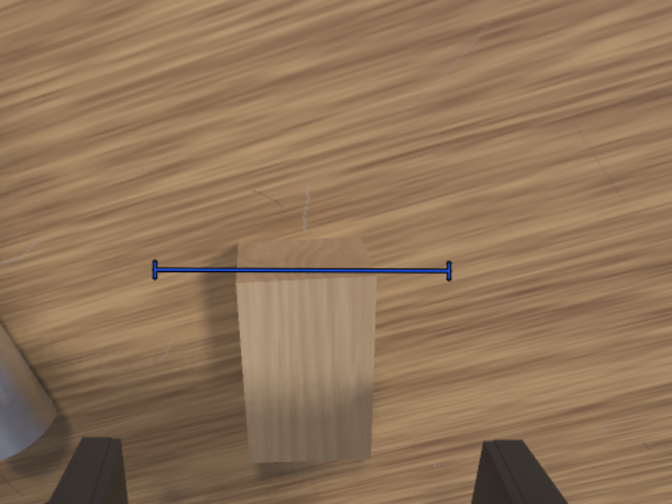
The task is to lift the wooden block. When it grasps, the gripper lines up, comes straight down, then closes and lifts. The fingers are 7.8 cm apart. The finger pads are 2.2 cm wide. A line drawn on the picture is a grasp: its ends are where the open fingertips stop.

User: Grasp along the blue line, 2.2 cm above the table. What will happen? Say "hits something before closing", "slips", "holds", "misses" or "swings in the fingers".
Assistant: holds
